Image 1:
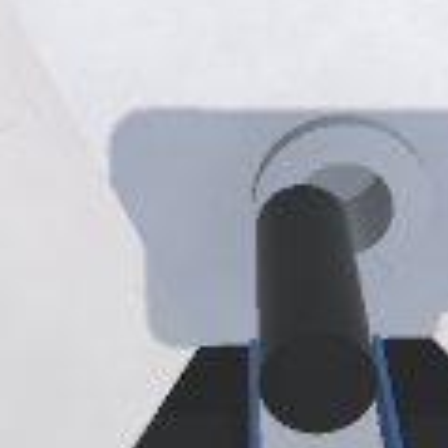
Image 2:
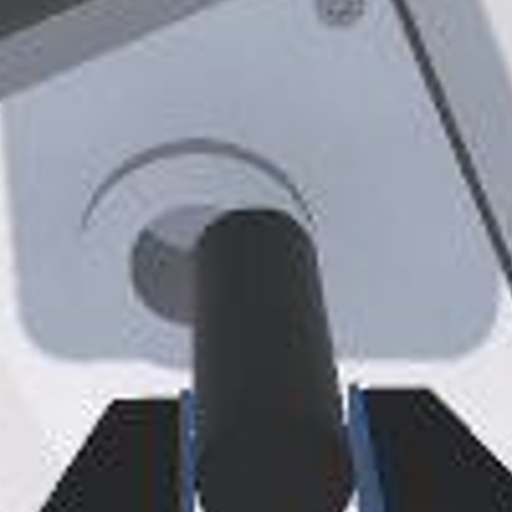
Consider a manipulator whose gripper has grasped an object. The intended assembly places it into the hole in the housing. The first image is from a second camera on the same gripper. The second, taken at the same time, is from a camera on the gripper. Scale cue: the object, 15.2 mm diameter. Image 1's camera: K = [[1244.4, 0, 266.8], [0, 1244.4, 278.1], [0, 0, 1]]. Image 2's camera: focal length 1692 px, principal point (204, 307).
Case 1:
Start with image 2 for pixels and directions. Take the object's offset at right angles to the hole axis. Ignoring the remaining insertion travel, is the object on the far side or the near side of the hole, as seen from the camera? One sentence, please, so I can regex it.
It is on the near side.
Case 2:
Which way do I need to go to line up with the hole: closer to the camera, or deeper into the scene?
Deeper into the scene.
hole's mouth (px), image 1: (342, 210)
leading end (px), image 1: (302, 228)
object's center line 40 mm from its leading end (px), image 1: (315, 353)
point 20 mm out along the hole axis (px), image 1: (352, 264)
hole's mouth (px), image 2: (197, 266)
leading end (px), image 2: (253, 264)
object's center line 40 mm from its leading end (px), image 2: (270, 439)
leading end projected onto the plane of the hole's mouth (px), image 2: (252, 253)
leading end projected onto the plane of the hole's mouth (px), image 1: (301, 220)
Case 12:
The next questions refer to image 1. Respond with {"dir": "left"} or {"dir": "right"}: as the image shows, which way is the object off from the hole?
{"dir": "left"}
